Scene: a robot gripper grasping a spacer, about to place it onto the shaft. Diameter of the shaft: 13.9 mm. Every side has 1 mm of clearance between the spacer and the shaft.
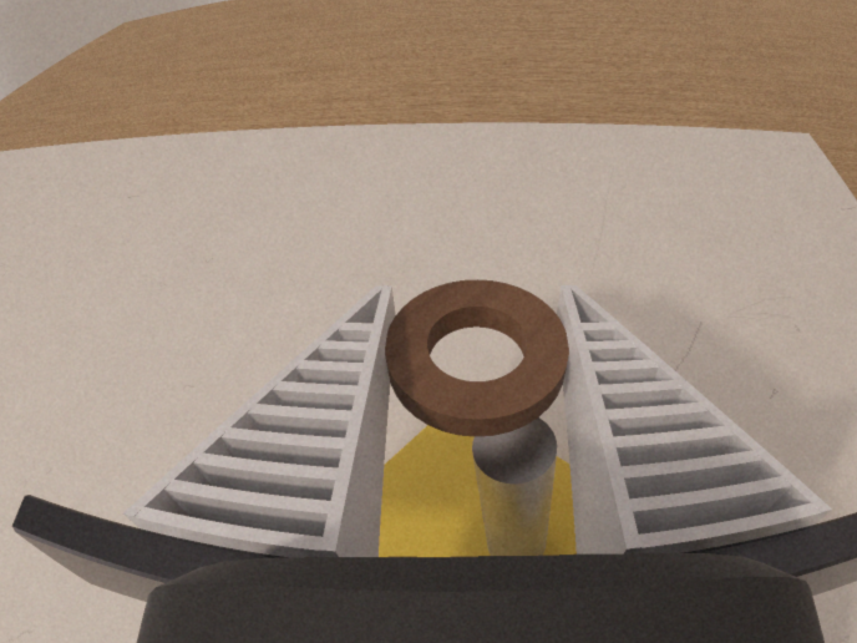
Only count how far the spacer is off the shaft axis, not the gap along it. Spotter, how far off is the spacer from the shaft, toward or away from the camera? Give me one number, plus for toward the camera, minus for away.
-12.0 mm

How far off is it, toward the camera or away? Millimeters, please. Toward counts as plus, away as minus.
-12.0 mm

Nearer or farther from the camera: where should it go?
nearer

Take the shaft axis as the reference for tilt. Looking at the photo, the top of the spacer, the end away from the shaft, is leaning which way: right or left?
right

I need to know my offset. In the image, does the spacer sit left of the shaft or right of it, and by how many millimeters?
Left of it, 5.2 mm

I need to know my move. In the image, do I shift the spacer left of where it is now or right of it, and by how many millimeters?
Right of it, 5.2 mm

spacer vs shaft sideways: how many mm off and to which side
5.2 mm, left
